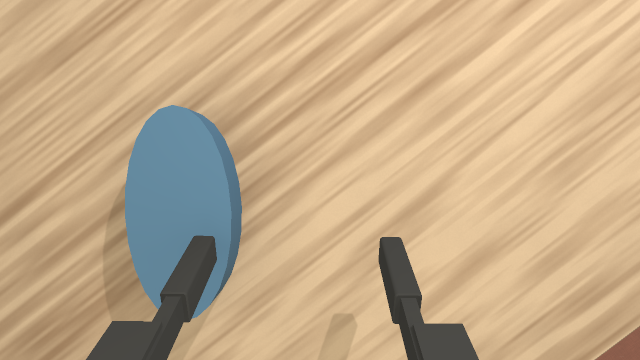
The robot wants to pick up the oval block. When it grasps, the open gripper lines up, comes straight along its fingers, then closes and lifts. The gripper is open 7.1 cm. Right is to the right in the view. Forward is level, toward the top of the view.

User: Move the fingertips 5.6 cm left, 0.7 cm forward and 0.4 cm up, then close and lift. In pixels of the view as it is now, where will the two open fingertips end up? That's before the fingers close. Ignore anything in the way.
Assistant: [81, 233] and [248, 235]

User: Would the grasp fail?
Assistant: Yes

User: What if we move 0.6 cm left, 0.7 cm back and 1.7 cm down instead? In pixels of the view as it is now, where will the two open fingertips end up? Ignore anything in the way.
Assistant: [213, 256] and [361, 257]

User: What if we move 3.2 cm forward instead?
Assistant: [215, 176] and [379, 177]

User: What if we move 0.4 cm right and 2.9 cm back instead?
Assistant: [224, 314] and [386, 315]

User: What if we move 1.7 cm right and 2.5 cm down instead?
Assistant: [262, 238] and [404, 239]

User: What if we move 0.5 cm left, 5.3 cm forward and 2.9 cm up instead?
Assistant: [179, 117] and [377, 119]

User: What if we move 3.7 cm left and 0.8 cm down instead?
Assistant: [138, 245] and [294, 246]
